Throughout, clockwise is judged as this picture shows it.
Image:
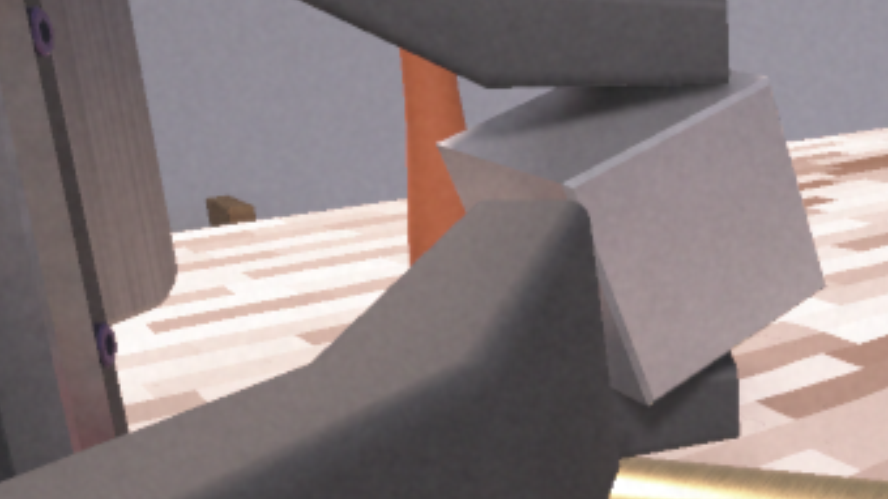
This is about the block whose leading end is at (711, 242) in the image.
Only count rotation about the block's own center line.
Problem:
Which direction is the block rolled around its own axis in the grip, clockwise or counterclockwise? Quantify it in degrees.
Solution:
18° counterclockwise
